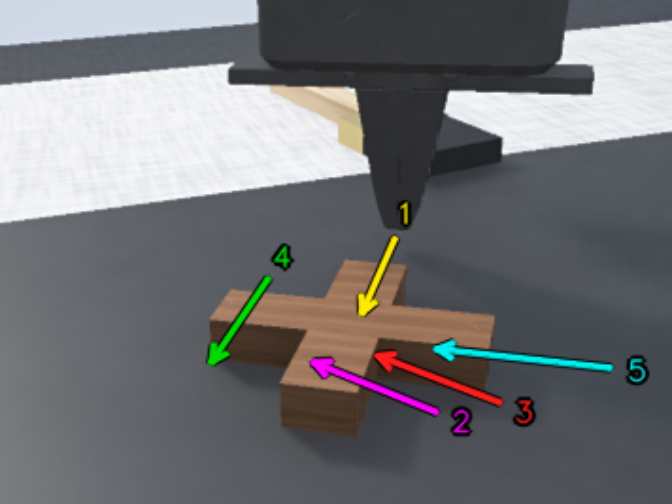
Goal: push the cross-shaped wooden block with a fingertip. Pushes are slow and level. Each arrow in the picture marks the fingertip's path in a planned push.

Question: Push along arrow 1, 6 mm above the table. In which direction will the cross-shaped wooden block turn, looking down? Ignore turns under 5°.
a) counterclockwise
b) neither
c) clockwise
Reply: b
